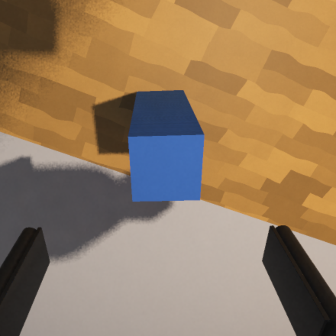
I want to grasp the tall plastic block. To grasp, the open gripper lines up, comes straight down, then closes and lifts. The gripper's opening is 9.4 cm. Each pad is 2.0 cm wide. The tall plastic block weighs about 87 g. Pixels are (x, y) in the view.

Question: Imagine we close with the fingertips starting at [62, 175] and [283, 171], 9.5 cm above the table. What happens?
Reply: The fingers miss it, and close on air.
